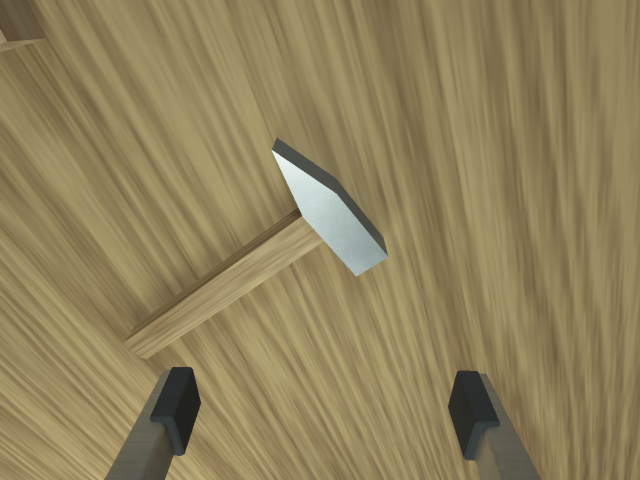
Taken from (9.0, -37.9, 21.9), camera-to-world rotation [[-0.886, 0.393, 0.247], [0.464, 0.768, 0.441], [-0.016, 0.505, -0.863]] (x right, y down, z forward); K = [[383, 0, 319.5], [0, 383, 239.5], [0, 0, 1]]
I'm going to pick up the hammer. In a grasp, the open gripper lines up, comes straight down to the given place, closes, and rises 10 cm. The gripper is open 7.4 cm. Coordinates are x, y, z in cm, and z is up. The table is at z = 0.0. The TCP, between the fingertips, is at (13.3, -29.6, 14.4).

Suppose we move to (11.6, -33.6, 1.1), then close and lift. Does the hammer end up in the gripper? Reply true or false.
false

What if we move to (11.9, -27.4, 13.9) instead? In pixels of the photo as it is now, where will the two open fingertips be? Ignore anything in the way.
(279, 397) and (510, 401)
